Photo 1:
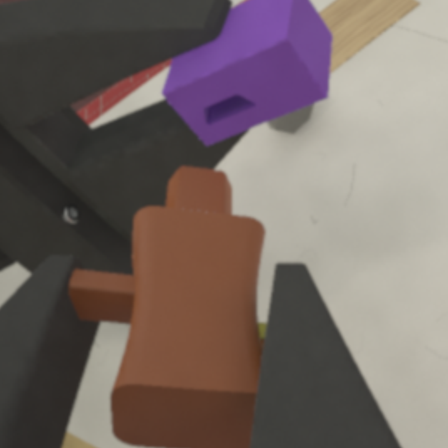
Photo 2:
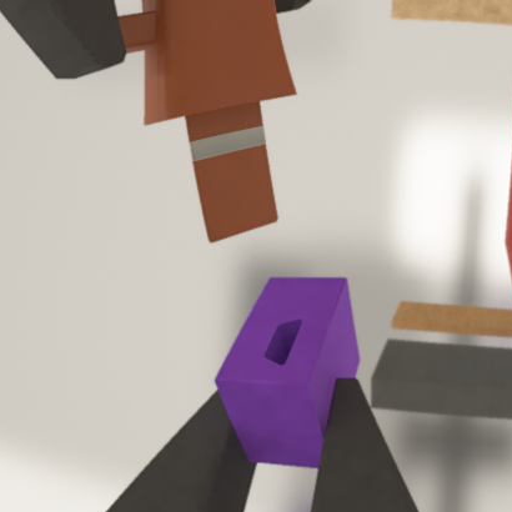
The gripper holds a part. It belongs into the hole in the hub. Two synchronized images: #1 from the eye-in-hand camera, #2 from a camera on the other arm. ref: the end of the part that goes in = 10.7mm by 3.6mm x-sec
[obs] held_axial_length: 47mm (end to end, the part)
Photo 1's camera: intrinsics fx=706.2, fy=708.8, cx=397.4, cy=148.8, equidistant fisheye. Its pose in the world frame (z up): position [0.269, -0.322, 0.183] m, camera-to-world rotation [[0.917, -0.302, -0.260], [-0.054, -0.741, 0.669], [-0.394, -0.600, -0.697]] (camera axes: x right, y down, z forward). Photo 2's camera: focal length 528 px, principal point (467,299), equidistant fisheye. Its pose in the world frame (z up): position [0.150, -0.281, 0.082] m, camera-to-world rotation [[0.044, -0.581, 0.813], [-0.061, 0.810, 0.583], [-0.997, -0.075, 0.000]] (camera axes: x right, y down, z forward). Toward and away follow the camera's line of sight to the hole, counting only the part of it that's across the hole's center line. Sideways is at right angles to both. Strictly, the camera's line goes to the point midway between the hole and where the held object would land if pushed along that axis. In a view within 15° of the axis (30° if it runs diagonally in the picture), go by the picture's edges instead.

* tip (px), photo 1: (201,176)
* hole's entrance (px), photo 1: (226,108)
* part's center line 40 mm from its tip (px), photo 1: (193,374)
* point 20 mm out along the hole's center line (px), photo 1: (209,189)
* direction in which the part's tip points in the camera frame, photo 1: [-0.18, -0.57, 0.80]
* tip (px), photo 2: (240,230)
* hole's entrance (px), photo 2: (282,340)
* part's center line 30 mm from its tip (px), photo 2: (208,11)
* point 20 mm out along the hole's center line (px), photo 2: (254,225)
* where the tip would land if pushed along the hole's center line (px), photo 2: (268,339)
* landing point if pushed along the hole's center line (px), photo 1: (219,99)
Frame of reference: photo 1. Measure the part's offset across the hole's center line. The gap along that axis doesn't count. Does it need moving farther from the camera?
Yes.
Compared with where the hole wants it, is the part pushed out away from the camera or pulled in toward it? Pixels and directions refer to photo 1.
Pulled in
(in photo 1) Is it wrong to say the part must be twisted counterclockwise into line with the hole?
No
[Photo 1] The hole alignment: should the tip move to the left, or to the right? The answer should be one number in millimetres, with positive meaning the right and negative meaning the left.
1.6
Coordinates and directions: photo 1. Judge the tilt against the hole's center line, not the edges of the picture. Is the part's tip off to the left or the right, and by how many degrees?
The left, 5°
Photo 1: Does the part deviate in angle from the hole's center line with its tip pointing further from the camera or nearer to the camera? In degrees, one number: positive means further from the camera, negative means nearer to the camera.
11
